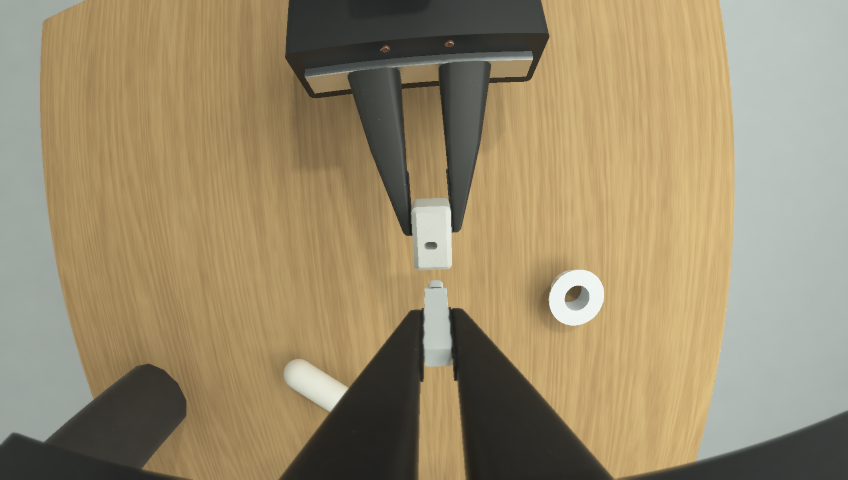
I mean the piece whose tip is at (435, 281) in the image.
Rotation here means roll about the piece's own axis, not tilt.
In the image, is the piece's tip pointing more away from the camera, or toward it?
away
